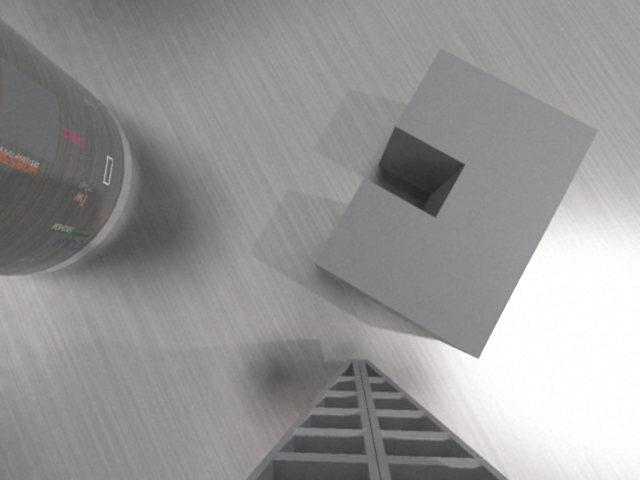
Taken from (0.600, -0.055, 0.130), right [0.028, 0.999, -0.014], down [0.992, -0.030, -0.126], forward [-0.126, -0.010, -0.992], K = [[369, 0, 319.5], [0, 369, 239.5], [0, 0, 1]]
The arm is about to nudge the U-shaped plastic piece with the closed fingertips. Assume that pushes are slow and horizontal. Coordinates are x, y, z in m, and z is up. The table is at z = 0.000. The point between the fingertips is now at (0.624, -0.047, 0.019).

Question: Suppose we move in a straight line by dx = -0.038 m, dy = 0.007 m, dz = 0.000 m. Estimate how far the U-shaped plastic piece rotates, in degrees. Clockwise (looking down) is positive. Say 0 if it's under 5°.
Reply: 11

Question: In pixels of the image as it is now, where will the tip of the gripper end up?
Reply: (374, 238)

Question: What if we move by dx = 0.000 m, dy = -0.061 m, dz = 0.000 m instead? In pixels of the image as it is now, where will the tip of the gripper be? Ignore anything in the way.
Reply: (150, 374)

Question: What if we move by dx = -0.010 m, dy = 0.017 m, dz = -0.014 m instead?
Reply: (403, 326)

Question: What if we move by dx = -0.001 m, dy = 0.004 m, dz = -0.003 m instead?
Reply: (370, 363)
